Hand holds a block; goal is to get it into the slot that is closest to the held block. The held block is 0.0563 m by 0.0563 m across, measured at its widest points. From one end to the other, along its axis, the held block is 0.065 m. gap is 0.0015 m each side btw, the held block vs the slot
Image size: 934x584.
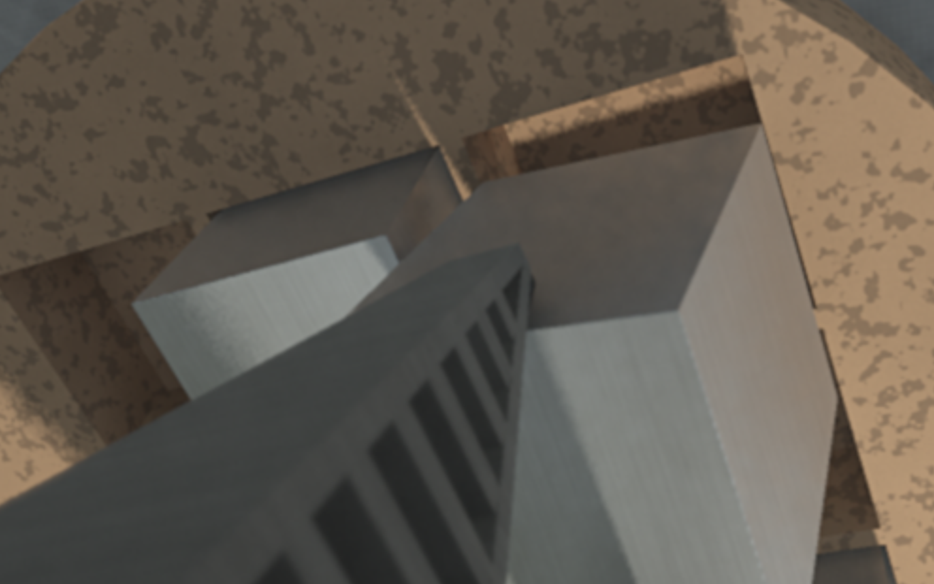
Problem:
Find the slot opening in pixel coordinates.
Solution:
[641, 224]

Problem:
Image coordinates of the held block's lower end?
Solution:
[656, 287]

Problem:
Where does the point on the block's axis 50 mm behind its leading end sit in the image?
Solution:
[575, 445]

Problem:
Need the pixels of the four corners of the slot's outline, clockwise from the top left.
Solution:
[461, 137], [742, 54], [817, 308], [558, 363]

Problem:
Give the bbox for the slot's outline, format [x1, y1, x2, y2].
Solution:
[461, 54, 817, 363]

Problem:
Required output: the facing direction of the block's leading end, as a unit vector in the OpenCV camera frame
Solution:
[0.35, -0.40, 0.85]

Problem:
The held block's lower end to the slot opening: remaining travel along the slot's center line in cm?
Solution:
1.84 cm

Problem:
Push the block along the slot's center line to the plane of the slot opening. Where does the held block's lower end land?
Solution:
[659, 240]

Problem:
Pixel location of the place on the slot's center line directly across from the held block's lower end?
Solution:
[636, 269]

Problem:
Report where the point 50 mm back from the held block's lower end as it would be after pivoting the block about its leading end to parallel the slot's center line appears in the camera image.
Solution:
[641, 466]

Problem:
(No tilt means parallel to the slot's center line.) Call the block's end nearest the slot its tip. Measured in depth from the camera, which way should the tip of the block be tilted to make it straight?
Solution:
Toward the camera

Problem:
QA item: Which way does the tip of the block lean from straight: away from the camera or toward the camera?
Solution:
The tip leans 2° away from the camera.

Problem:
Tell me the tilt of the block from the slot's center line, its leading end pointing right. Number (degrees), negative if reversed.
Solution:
+12

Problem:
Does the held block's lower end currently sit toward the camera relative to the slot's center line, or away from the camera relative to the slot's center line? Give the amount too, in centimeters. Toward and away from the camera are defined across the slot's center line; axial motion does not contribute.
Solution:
Away, 0.35 cm

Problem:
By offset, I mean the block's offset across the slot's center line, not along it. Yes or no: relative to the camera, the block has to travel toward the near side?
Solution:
Yes

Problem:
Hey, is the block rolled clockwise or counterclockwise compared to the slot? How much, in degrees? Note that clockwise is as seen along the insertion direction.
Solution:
0°
